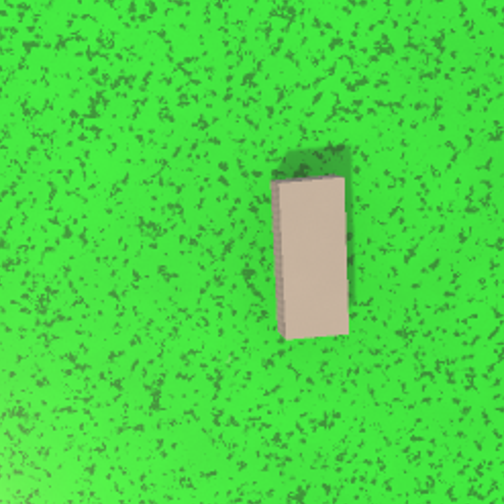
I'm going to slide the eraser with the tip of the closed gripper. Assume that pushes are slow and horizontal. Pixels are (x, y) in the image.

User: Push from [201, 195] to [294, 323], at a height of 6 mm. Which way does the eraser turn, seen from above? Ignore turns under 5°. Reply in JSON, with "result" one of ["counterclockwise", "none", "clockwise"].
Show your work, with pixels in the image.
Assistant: In the image, it goes mostly down.
The center of mass is at [309, 257].
The push's line passes left of the center of mass.
Pushing down, left of the center of mass, turns it counterclockwise.
Answer: {"result": "counterclockwise"}
